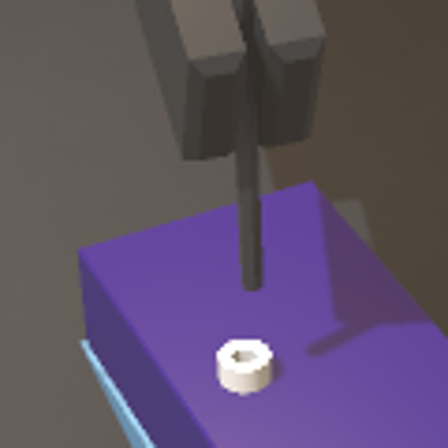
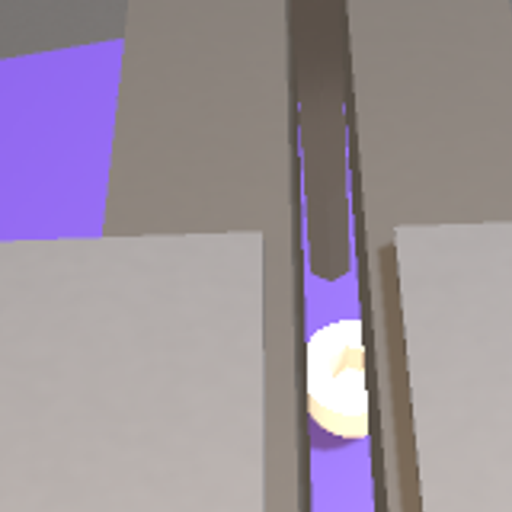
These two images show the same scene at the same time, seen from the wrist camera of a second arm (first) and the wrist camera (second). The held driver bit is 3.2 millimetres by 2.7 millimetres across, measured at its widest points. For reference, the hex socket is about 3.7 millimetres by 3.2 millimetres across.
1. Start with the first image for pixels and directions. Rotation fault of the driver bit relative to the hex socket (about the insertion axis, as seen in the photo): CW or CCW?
CW
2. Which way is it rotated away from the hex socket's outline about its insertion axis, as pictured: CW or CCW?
CW
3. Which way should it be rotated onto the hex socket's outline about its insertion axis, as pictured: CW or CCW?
CCW
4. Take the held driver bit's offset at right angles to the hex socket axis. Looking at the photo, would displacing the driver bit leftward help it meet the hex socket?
Yes
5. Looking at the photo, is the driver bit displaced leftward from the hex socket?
No
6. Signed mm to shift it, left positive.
2 mm
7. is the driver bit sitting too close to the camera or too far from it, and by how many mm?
too close to the camera, 1 mm
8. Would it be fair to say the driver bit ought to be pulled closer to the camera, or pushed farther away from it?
pushed
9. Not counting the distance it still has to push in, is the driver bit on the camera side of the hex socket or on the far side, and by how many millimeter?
On the camera side, 1 mm.
